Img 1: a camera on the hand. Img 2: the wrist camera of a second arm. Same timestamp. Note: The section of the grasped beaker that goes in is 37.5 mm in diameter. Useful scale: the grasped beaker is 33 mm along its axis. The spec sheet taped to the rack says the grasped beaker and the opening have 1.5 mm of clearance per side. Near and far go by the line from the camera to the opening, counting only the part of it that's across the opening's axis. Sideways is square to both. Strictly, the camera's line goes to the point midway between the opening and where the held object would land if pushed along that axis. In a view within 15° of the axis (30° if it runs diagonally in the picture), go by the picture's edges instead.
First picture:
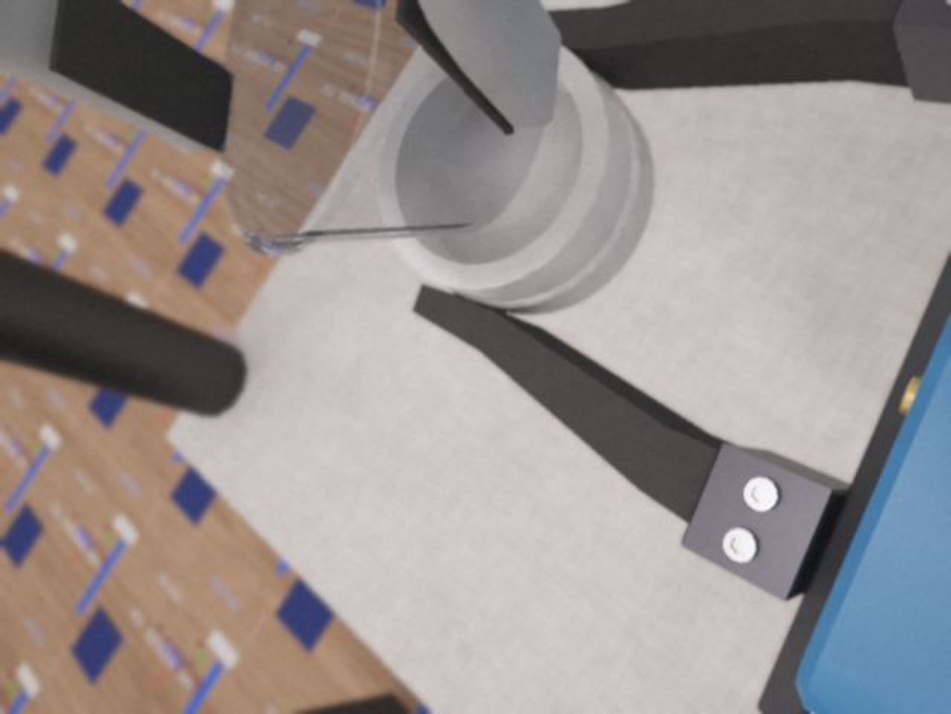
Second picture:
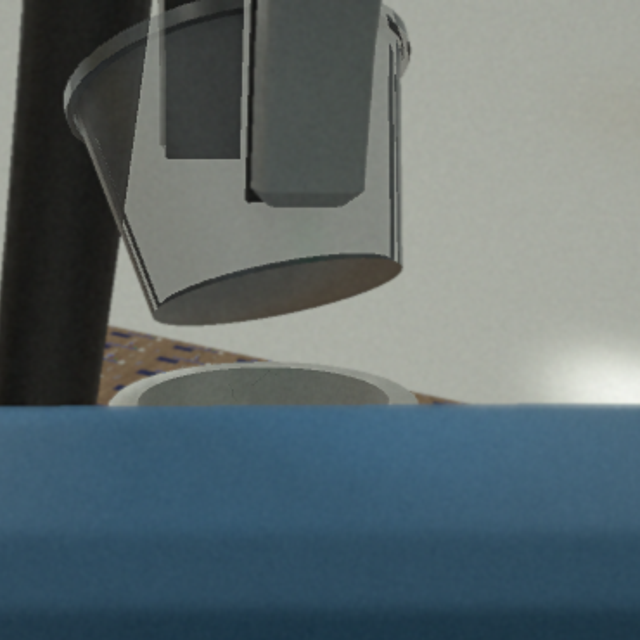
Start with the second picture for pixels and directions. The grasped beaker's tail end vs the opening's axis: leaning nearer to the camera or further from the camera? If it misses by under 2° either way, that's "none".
Further

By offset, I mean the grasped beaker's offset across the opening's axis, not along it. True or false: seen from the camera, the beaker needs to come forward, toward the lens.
False

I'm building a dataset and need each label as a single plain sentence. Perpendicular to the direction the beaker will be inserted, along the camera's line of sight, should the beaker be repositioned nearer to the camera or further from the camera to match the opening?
It should be repositioned further from the camera.
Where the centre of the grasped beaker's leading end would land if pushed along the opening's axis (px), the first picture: (515, 156)
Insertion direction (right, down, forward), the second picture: [0.01, 0.95, 0.30]
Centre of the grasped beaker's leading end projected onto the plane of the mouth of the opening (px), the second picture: (277, 409)
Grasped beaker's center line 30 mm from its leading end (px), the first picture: (300, 71)

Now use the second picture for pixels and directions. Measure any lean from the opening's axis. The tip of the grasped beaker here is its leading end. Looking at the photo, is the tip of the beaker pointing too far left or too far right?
It's pointing too far right.

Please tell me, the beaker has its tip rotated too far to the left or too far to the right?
Too far to the right.
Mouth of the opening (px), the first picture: (482, 160)
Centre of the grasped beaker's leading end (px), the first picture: (469, 121)
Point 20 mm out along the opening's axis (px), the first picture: (426, 121)
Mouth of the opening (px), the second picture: (263, 397)
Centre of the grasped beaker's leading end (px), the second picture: (277, 295)
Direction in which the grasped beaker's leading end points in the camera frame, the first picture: [0.78, 0.03, 0.62]
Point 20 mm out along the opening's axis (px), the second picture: (262, 273)
